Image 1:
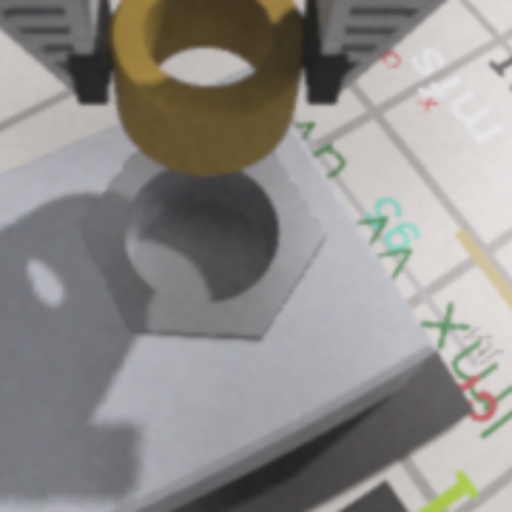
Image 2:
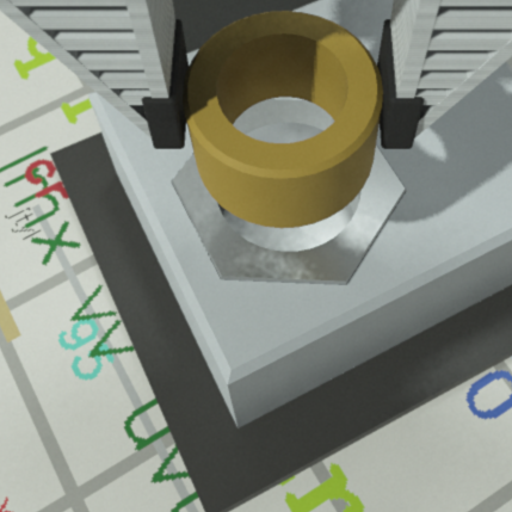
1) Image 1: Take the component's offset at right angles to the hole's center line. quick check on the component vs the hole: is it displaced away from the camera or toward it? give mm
away from the camera, 11.5 mm
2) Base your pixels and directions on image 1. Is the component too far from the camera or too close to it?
Too far from the camera, by 11.5 mm.
